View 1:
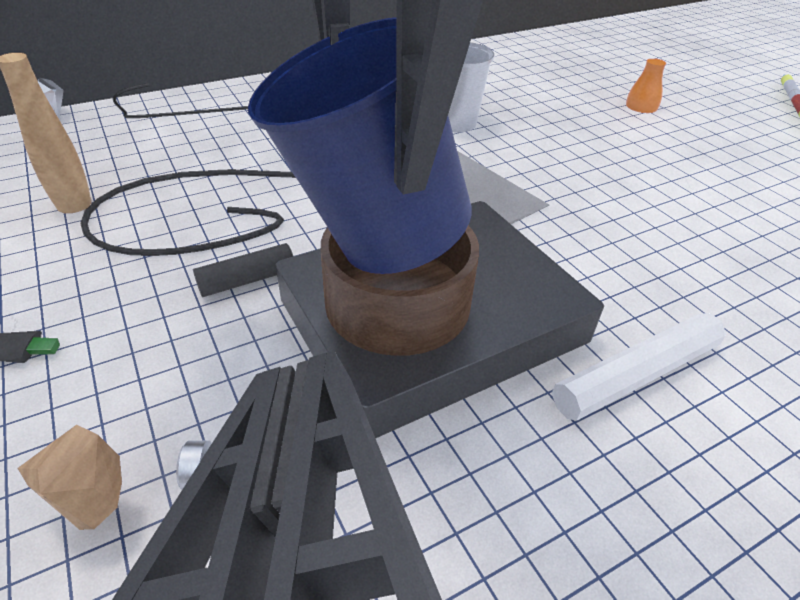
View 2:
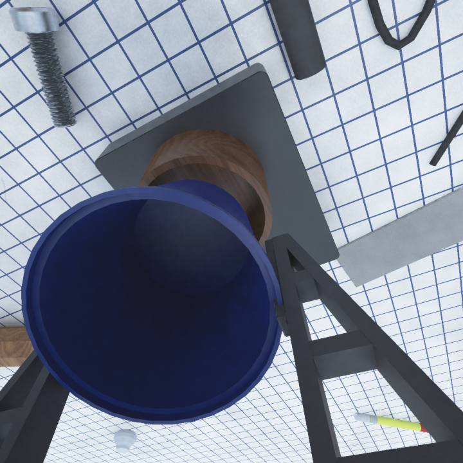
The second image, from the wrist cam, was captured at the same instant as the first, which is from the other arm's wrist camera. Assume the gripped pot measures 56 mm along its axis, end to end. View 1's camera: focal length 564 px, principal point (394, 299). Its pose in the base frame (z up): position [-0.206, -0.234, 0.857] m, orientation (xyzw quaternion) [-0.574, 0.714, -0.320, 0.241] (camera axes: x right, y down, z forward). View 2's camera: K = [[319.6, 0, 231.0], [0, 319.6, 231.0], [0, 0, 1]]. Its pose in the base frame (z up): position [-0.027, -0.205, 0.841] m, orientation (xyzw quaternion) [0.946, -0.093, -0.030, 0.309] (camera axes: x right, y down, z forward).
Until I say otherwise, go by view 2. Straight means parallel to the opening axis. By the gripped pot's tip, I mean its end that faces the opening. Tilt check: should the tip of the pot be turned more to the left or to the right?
left
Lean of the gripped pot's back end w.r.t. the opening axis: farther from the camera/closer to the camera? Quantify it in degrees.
21° closer
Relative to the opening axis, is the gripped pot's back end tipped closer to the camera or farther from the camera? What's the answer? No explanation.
closer
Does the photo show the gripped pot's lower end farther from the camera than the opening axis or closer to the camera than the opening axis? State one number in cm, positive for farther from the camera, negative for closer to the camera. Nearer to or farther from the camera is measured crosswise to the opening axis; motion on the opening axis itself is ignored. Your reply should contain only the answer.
0.2
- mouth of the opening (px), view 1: (399, 243)
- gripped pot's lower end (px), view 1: (405, 225)
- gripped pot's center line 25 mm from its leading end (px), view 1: (379, 163)
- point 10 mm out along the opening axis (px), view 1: (400, 219)
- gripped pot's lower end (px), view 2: (191, 240)
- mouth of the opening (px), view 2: (202, 221)
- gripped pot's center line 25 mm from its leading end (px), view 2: (179, 264)
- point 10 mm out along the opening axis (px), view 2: (200, 237)
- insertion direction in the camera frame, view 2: [0.00, -0.59, 0.81]
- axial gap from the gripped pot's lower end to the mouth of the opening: 1.0 cm
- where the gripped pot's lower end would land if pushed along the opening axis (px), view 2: (194, 225)
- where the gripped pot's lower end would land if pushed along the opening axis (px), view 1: (404, 248)
